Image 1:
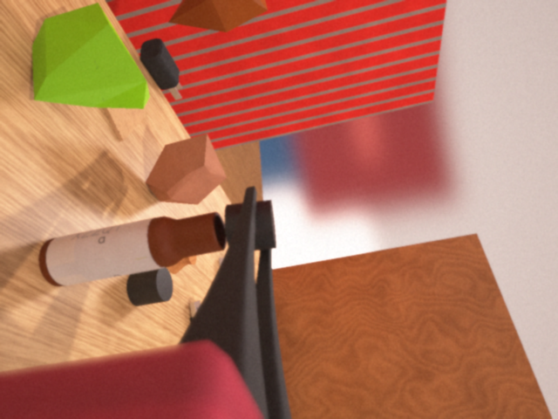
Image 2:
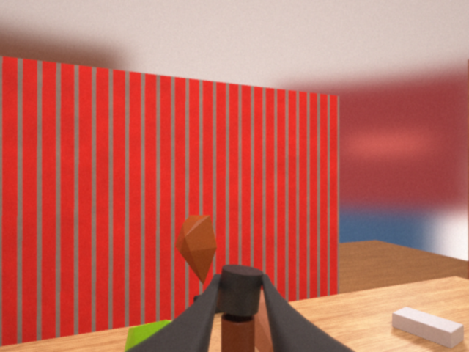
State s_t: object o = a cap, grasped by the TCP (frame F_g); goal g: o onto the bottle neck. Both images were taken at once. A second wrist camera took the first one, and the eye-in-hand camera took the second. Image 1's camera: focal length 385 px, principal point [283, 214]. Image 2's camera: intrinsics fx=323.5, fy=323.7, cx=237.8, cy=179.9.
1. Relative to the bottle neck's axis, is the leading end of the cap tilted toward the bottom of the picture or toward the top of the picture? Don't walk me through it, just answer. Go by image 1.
up
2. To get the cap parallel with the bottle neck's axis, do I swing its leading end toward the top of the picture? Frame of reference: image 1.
no
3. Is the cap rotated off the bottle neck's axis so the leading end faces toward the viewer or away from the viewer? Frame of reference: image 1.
toward
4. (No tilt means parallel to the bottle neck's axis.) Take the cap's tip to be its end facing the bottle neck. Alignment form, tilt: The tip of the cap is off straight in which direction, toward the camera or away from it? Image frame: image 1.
The tip is off straight by 7° toward the camera.
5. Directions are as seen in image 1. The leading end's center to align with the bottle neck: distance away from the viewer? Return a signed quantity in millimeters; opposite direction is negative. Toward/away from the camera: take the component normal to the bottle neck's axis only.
0.1
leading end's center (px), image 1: [229, 228]
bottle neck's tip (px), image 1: [220, 230]
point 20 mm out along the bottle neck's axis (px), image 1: [262, 222]
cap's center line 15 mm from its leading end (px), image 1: [262, 225]
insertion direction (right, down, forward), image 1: [-0.97, 0.19, 0.14]
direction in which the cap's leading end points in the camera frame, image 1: [-0.99, 0.11, 0.03]
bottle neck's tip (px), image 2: [238, 316]
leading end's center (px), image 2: [237, 308]
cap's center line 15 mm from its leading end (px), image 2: [241, 279]
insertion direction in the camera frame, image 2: [0.00, 1.00, 0.00]
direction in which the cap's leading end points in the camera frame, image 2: [-0.13, 0.99, -0.05]
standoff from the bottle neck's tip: 4.4 mm
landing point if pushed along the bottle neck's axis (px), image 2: [237, 316]
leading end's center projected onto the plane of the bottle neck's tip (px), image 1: [220, 230]
